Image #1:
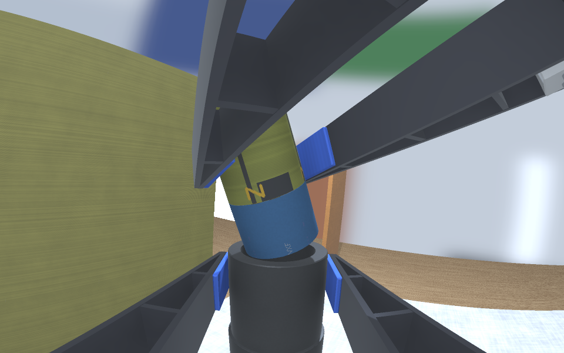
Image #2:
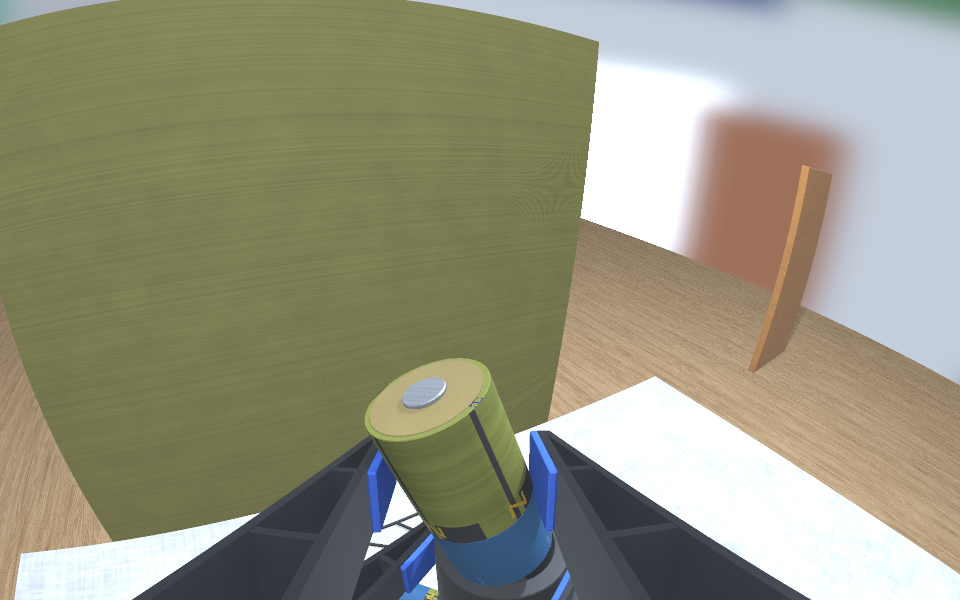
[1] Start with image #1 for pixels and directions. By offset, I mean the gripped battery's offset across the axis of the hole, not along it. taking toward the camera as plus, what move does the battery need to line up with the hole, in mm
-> -5 mm

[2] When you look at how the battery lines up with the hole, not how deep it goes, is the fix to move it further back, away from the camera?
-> Yes

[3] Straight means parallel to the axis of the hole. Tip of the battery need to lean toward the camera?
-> Yes

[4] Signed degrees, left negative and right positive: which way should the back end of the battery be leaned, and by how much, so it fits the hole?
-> +17°

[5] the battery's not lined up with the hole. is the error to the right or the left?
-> to the right

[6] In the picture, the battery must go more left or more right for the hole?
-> More left

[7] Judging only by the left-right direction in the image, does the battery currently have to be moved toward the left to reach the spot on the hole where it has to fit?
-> Yes
